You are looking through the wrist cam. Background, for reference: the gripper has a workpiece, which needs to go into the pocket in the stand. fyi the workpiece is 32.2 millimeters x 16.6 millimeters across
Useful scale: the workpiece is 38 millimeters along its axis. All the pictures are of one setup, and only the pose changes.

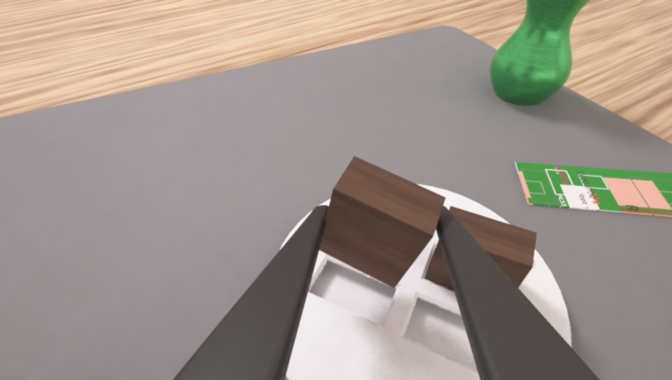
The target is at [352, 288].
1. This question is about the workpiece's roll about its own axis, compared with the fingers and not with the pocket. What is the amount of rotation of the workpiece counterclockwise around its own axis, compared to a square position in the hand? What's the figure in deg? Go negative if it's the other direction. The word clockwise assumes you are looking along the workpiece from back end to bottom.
-20.8
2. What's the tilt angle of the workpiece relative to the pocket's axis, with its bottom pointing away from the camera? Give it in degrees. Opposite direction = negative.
+5.0
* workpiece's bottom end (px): [363, 251]
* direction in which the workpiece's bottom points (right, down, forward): [-0.16, 0.62, 0.77]
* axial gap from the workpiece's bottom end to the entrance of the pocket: 21.6 mm

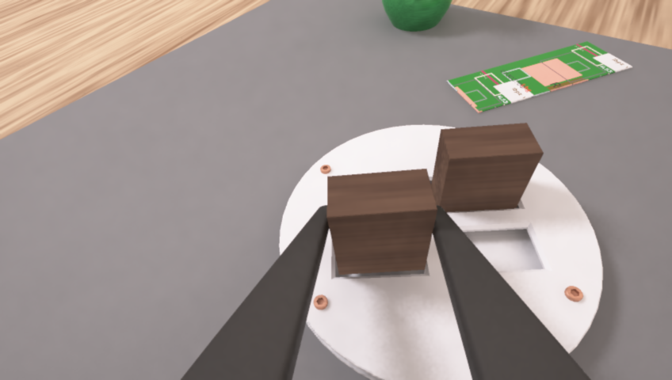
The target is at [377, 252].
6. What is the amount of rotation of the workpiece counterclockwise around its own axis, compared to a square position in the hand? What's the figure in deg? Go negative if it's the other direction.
+5.1
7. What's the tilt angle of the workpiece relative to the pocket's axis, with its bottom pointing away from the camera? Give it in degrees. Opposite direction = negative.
0.0
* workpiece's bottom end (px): [379, 253]
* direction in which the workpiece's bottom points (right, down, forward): [0.10, 0.64, 0.76]
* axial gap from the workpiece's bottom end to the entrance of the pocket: 0.2 mm

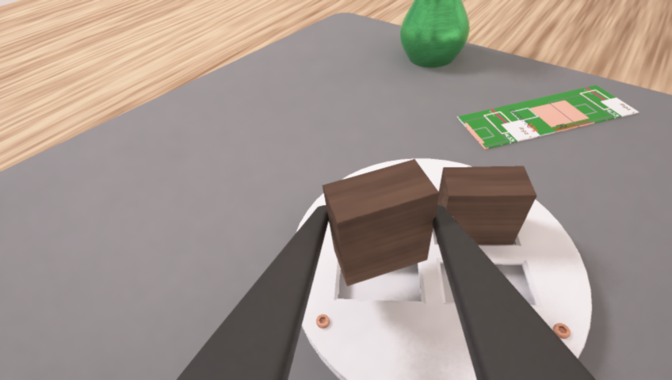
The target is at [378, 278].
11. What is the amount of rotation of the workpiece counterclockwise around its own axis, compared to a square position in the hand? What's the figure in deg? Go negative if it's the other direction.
+21.5
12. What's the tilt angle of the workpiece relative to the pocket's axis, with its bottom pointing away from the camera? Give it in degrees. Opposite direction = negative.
0.0
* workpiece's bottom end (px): [379, 255]
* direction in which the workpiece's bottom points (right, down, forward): [0.10, 0.68, 0.72]
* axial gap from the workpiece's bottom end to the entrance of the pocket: 16.4 mm

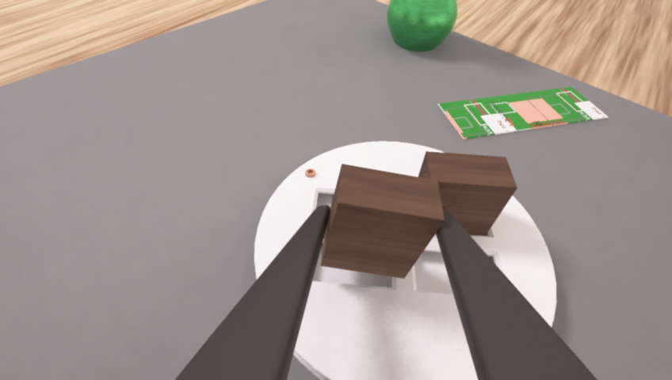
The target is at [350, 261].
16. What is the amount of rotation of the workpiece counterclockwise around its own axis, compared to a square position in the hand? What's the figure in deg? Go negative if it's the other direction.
+0.3
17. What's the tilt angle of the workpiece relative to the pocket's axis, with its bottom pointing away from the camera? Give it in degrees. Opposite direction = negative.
-2.0
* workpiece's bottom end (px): [363, 253]
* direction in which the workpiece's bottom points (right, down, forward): [-0.17, 0.65, 0.74]
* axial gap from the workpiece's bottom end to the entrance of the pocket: 6.2 mm

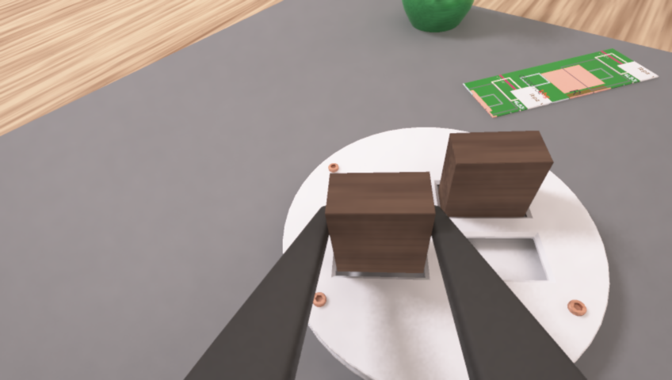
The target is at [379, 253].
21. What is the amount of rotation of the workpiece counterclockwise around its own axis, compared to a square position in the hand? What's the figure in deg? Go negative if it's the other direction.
0.0
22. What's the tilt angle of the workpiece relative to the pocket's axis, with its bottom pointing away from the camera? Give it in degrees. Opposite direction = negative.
0.0
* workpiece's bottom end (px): [379, 253]
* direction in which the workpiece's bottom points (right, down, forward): [0.10, 0.64, 0.76]
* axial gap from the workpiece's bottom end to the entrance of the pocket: 0.5 mm

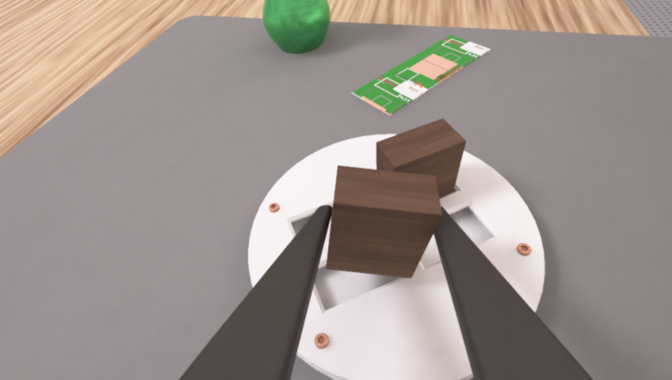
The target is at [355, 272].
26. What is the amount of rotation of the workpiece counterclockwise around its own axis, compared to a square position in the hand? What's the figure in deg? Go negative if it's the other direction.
+0.4
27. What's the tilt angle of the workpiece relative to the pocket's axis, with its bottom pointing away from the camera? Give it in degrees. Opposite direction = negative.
-2.8
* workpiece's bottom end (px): [368, 255]
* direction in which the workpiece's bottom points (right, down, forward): [-0.08, 0.68, 0.73]
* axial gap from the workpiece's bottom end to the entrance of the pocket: 8.3 mm

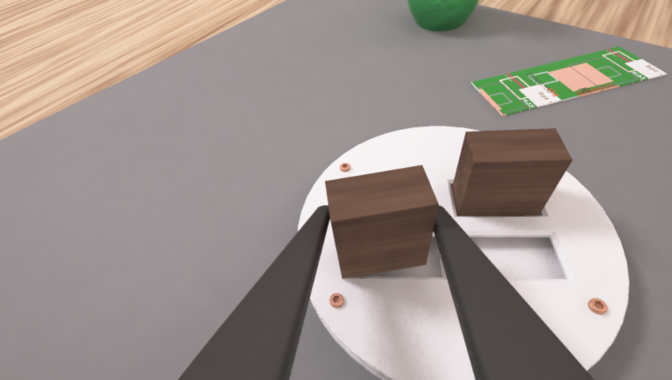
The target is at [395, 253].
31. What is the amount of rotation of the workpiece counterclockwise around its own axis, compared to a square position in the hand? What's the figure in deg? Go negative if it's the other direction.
+11.7
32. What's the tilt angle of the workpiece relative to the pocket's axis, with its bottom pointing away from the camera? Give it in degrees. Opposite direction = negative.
0.0
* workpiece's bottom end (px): [379, 253]
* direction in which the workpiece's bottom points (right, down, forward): [0.10, 0.64, 0.76]
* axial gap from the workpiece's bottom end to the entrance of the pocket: 0.1 mm

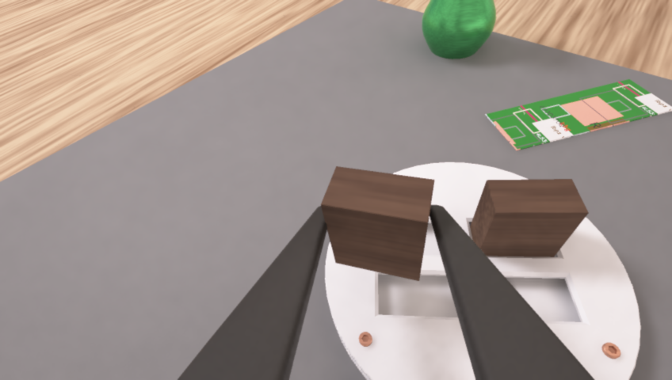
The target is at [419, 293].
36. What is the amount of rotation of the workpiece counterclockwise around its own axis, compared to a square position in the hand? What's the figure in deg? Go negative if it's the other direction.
-12.7
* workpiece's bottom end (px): [380, 253]
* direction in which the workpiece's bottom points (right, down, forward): [0.12, 0.64, 0.76]
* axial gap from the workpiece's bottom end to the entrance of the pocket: 19.4 mm
